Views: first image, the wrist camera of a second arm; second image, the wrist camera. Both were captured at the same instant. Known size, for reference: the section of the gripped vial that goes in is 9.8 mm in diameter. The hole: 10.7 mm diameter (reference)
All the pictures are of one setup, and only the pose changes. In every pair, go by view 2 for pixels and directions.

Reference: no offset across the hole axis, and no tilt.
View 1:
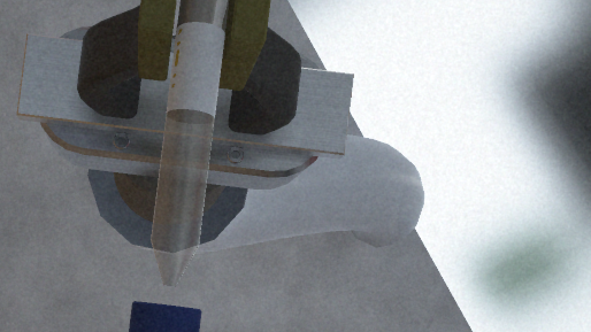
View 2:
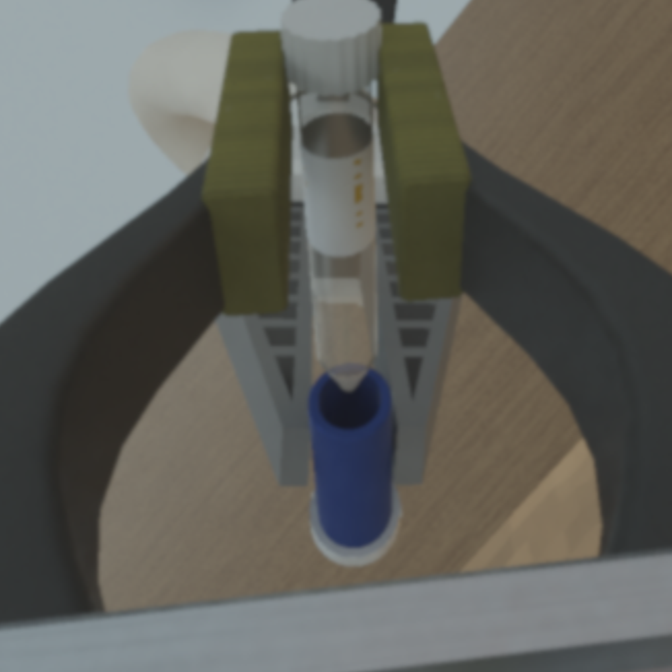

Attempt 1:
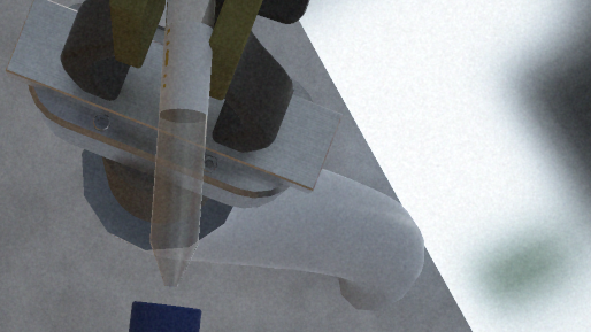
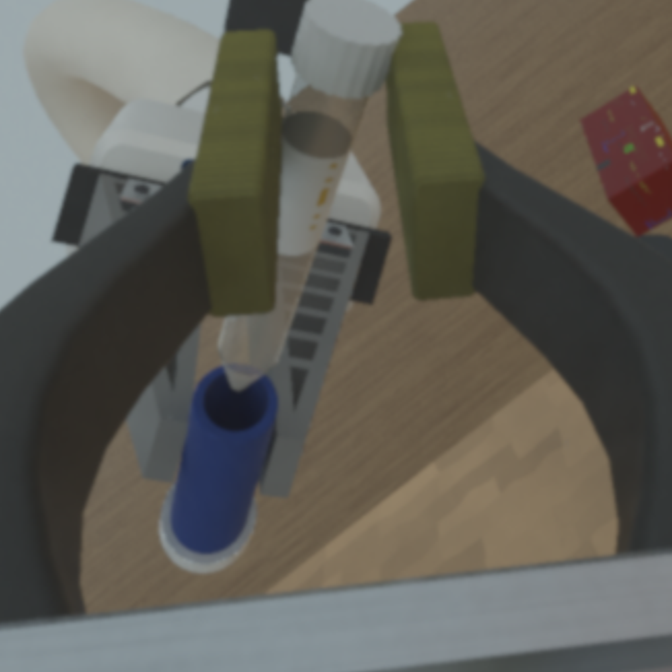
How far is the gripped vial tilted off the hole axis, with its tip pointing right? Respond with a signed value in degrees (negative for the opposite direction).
-2.9

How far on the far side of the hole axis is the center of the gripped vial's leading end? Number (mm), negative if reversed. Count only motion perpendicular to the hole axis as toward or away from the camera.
0

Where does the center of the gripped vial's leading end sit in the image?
[238, 383]

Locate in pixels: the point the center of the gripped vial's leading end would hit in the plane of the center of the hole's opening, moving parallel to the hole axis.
[234, 398]

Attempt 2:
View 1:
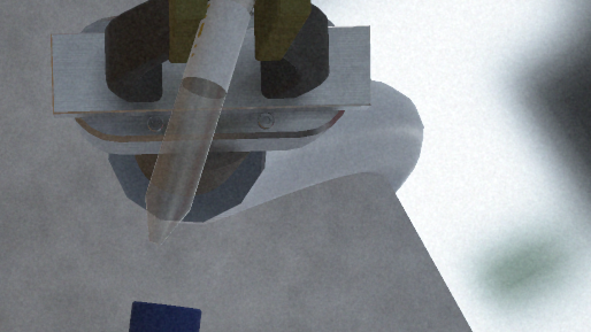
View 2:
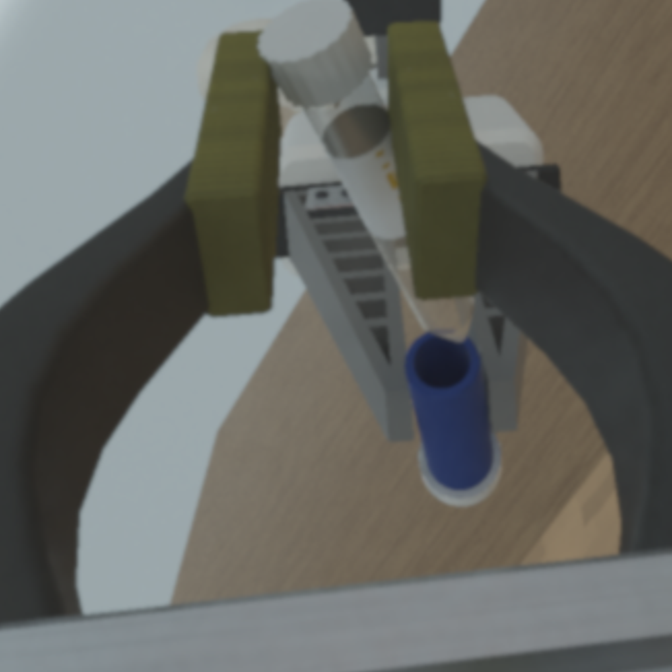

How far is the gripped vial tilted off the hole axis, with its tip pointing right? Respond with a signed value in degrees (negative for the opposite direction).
10.3

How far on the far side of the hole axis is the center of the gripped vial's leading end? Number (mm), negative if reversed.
-4

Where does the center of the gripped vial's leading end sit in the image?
[459, 335]

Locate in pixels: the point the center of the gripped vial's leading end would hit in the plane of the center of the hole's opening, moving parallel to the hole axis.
[466, 377]

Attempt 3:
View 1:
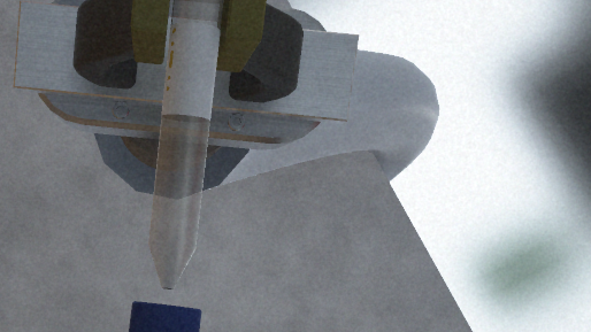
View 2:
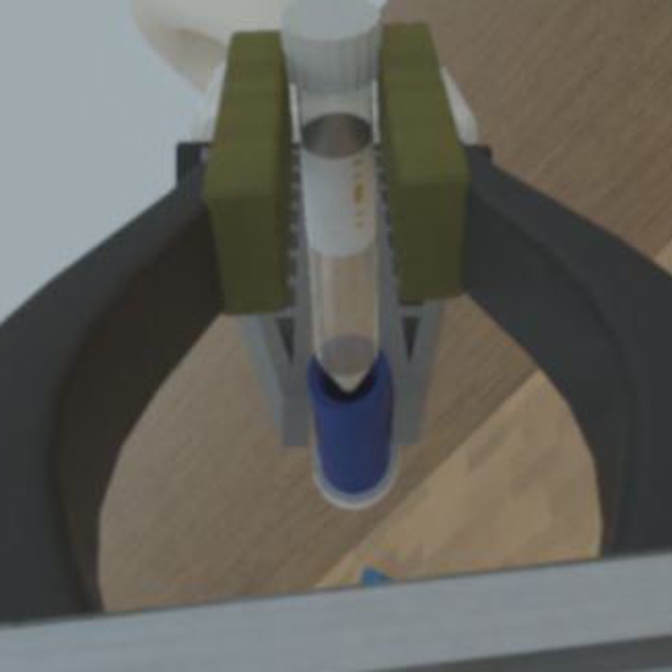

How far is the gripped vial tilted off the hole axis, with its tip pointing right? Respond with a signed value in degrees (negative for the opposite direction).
-1.5

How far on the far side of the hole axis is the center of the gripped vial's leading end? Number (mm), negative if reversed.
-4

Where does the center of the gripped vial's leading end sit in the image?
[349, 384]

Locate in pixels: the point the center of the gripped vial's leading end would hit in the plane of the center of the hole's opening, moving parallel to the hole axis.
[350, 394]

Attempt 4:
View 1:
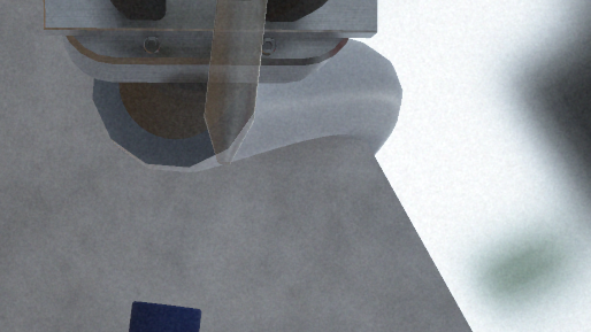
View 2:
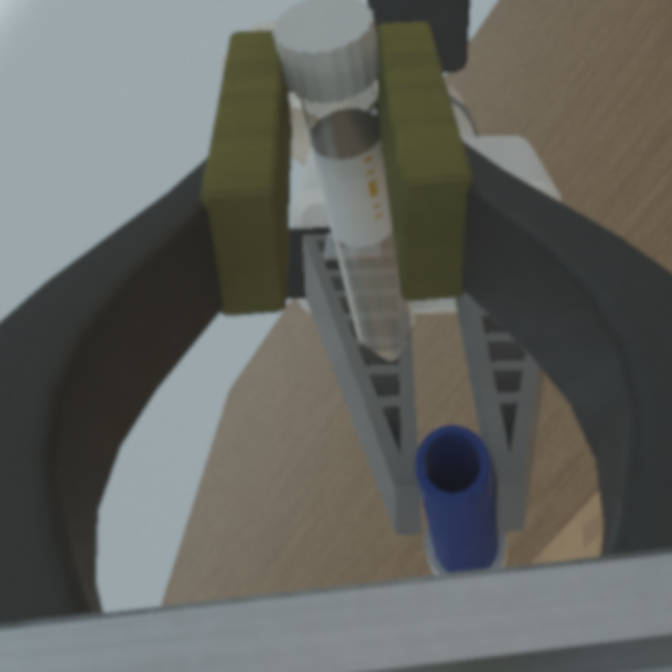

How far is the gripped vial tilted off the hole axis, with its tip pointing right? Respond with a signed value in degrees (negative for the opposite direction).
-0.6

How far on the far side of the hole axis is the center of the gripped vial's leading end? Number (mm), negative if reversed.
5

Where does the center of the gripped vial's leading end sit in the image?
[391, 354]

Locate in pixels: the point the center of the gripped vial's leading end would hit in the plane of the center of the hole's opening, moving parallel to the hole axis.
[410, 441]

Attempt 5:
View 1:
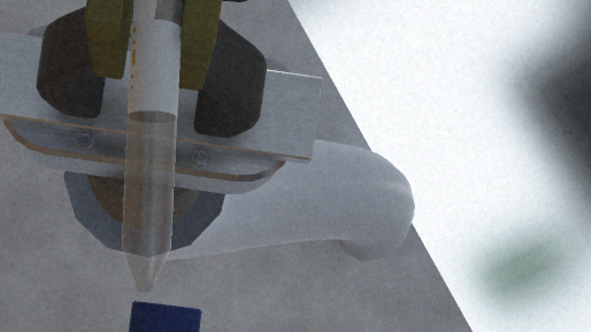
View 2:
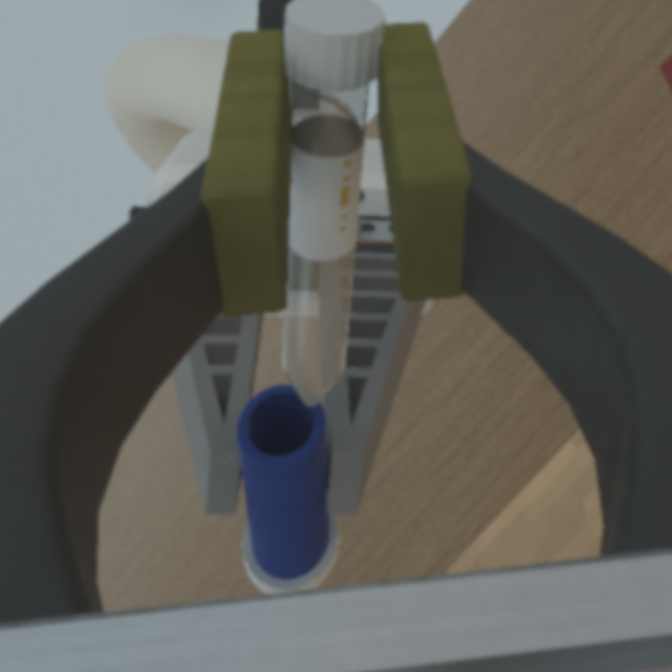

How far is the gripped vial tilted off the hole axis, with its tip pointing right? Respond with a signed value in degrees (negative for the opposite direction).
-4.5

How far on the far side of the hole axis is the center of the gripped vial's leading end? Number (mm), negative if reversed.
2

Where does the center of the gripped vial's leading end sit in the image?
[311, 399]

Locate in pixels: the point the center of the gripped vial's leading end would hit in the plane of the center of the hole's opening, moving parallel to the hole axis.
[312, 407]
